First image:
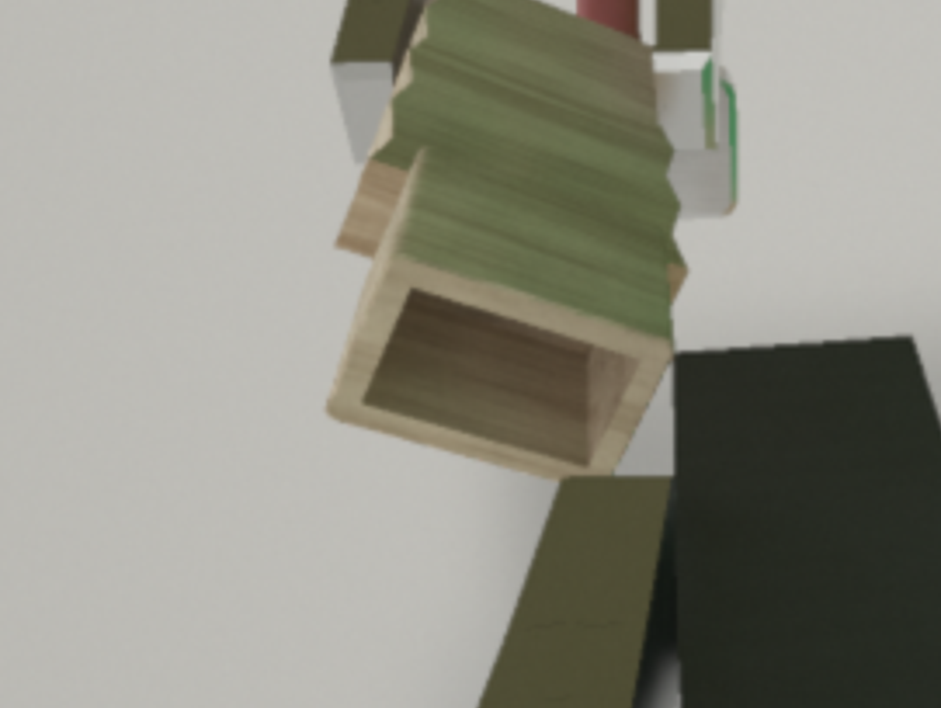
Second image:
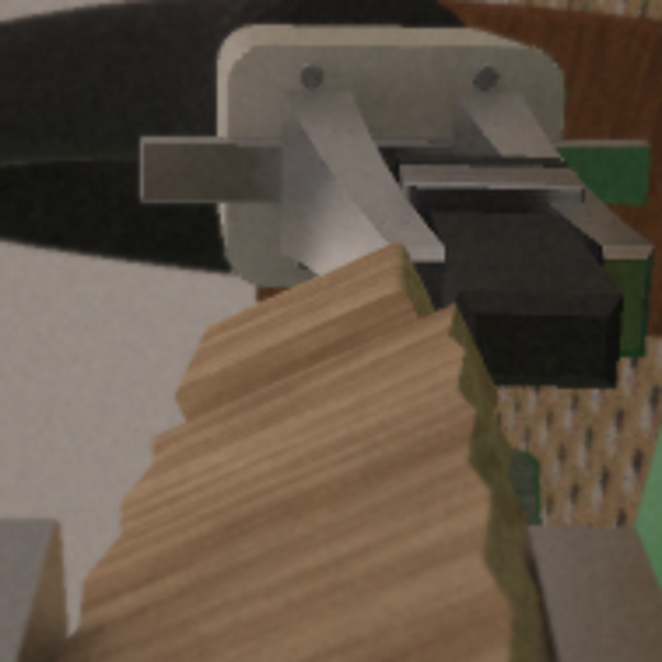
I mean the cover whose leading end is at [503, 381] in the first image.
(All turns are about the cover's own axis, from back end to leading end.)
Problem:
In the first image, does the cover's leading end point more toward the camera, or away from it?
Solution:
Toward
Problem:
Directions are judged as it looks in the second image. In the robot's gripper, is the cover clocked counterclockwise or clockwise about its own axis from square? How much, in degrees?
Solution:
Counterclockwise, 27°
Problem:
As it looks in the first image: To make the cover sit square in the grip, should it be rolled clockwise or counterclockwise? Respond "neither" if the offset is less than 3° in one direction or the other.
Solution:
Counterclockwise
